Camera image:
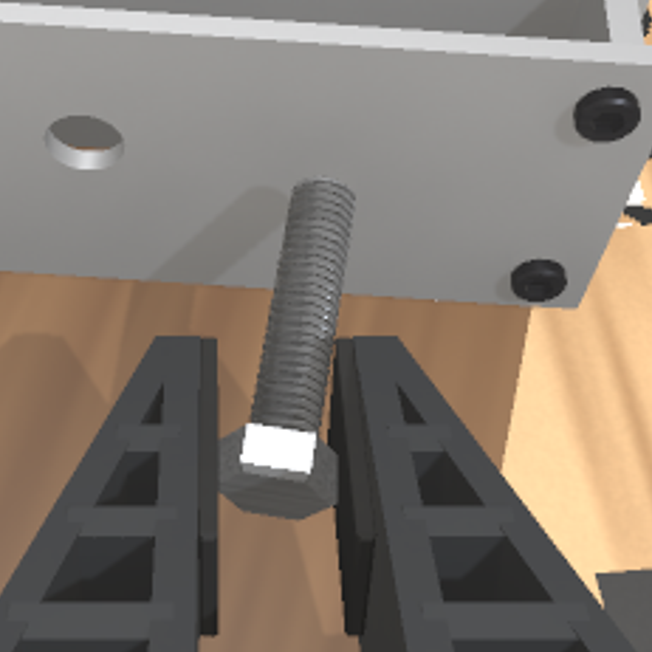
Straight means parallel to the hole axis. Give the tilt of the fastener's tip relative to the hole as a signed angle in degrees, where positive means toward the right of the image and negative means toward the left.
+6.8°
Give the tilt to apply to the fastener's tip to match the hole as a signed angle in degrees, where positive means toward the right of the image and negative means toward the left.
-6.8°
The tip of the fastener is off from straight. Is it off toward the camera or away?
toward
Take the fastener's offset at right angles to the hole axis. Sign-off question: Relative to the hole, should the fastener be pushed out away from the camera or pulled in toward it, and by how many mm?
Out away from the camera, 1.5 mm
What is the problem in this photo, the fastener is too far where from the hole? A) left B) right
B
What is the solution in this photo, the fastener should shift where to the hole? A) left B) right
A
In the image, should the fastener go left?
Yes
